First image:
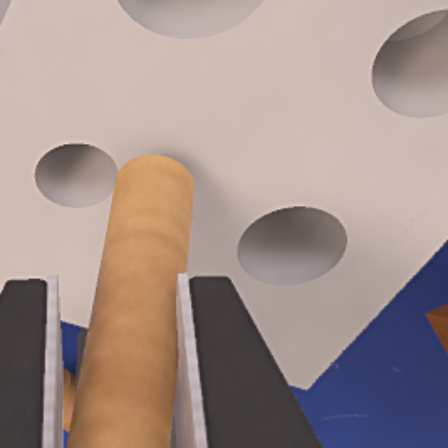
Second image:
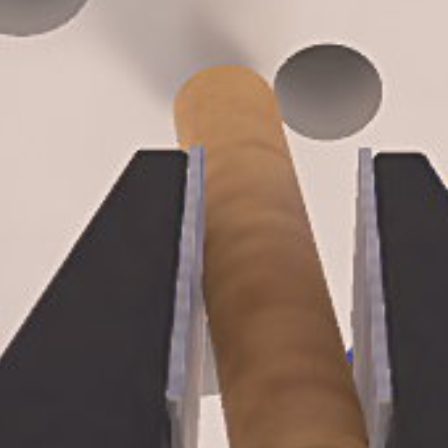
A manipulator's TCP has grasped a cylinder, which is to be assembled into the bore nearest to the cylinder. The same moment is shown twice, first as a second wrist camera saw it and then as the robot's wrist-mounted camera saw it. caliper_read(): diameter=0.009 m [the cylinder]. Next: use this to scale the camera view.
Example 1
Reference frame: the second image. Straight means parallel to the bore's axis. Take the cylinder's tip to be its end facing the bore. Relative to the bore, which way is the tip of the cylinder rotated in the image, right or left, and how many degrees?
Left, 8 degrees
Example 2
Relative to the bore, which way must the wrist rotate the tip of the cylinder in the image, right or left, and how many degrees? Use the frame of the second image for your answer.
Right, 8 degrees
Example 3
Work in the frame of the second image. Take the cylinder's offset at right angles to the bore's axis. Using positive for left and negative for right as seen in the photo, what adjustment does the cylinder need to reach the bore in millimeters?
-9.0 mm
